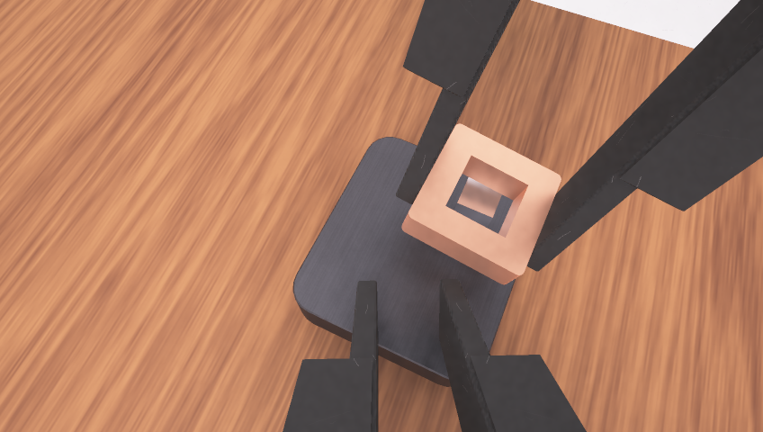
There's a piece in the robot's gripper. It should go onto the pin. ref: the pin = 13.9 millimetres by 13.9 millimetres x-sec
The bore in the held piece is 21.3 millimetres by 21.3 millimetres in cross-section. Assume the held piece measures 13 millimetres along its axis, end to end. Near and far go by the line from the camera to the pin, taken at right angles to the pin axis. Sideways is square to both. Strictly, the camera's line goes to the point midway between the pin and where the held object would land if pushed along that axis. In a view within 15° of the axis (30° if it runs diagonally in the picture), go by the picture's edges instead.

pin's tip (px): [481, 195]
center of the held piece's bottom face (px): [475, 210]
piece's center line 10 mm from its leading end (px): [484, 198]
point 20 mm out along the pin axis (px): [494, 167]
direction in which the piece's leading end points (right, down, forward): [-0.13, 0.36, 0.92]
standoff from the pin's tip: 7.2 mm
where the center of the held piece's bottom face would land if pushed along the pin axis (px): [471, 218]
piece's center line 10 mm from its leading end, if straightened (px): [481, 197]
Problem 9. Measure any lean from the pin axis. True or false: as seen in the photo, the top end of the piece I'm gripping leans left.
False
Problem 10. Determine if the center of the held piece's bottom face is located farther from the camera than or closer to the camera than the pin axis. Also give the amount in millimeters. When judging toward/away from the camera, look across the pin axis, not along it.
closer, 10.8 mm
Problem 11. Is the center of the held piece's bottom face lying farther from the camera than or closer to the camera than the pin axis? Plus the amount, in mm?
closer, 10.8 mm
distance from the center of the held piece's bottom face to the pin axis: 10.8 mm
